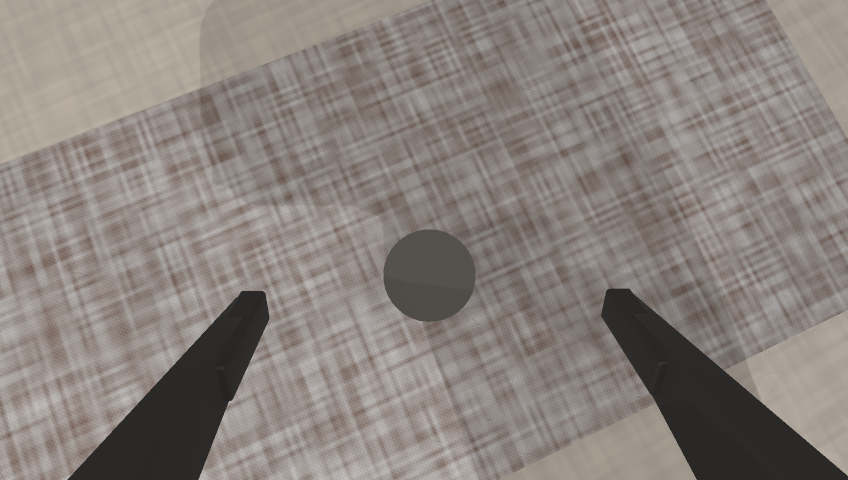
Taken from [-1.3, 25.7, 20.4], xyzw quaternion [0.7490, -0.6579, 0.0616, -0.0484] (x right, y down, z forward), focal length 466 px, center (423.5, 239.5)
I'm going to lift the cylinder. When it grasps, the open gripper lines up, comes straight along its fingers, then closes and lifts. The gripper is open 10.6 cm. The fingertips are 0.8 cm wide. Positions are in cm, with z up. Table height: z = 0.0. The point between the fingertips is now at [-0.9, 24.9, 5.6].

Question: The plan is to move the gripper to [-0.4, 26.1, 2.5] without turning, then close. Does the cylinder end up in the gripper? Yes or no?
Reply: Yes

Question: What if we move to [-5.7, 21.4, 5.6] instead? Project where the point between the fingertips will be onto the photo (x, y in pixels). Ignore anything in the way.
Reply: [532, 476]

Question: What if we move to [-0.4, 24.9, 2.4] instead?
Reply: [434, 292]

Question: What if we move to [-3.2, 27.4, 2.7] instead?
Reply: [358, 358]

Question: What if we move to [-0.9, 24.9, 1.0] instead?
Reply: [431, 305]

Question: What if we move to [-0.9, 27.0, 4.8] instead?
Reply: [373, 296]

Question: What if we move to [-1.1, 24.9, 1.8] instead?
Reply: [431, 311]

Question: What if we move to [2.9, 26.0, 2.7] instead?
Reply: [417, 203]

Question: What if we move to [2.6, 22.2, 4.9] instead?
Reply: [525, 212]
